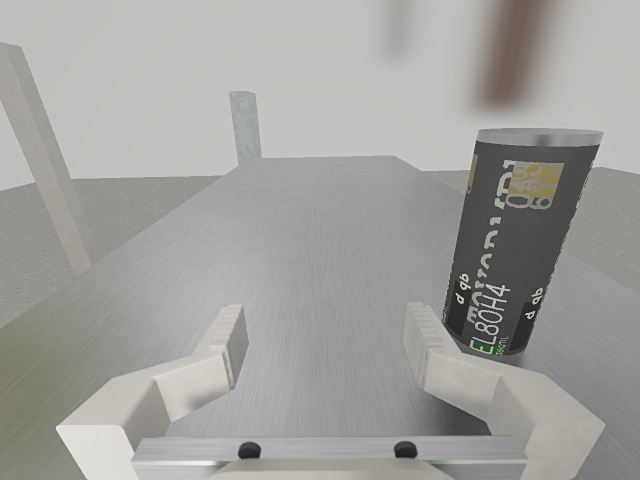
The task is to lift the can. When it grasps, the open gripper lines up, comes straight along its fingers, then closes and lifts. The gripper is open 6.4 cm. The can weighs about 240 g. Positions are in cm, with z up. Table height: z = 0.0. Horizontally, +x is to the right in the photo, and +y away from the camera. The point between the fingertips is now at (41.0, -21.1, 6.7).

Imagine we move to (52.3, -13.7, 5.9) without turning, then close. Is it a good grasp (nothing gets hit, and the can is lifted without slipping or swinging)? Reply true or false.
true

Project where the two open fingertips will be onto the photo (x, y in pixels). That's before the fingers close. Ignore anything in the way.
(447, 253) and (547, 252)

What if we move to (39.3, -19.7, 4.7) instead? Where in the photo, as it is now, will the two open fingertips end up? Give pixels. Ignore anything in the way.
(222, 337) and (356, 336)

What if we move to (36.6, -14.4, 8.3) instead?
(196, 228) and (303, 226)
